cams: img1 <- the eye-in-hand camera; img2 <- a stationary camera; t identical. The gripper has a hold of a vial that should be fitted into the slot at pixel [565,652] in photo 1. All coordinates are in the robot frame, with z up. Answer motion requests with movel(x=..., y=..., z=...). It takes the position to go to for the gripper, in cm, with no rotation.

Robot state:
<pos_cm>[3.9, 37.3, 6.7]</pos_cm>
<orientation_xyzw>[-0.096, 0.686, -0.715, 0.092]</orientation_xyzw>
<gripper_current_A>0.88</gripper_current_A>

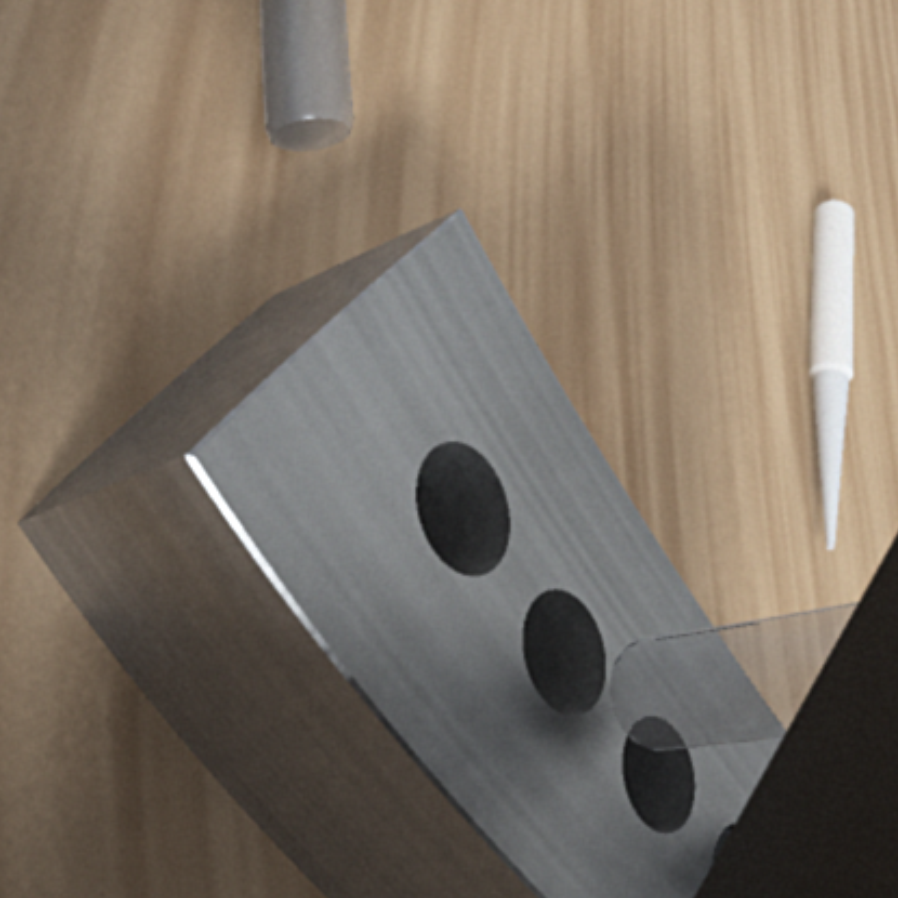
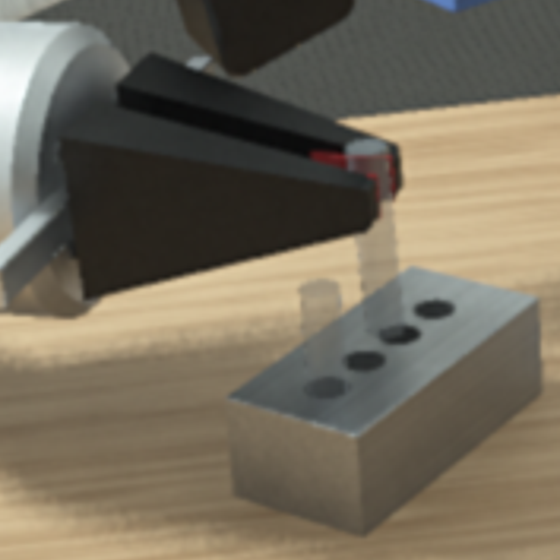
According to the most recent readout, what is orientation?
[-0.096, 0.686, -0.715, 0.092]

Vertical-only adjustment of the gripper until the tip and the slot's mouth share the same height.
movel(x=3.9, y=37.3, z=6.3)
